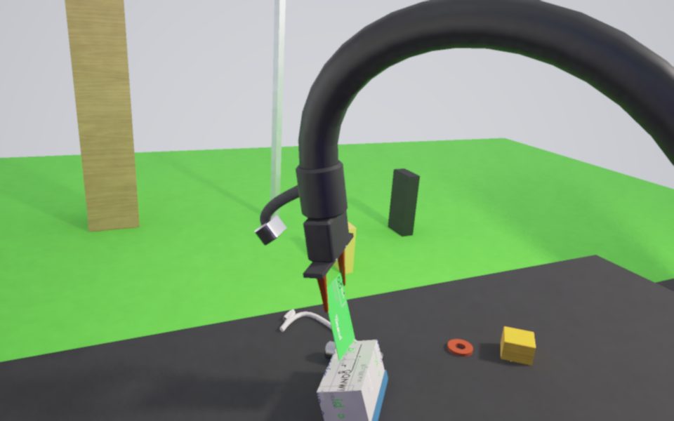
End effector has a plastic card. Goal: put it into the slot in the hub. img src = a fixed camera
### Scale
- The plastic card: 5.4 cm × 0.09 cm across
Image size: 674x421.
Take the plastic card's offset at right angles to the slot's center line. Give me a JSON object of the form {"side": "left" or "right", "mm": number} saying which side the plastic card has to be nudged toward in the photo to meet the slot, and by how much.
{"side": "right", "mm": 9}
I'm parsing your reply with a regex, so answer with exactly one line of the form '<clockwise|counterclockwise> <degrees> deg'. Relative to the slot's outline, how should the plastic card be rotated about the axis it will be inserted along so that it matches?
counterclockwise 6 deg
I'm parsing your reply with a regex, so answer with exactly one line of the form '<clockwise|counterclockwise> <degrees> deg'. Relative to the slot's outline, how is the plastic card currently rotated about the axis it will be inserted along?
clockwise 6 deg
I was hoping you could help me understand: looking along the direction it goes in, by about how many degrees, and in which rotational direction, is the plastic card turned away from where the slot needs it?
6° clockwise
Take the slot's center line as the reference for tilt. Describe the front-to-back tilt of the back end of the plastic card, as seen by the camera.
Leaning away from the camera
